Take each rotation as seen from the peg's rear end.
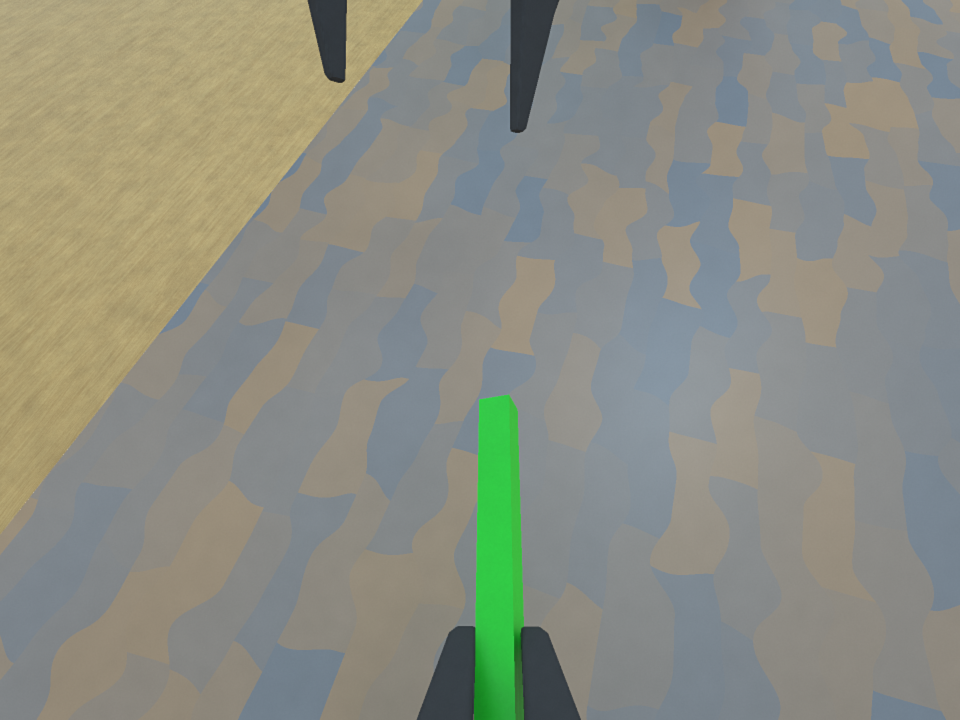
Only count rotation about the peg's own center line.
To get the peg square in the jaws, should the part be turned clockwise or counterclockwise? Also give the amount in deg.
Clockwise, 17°

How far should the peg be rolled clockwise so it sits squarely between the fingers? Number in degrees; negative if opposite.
17
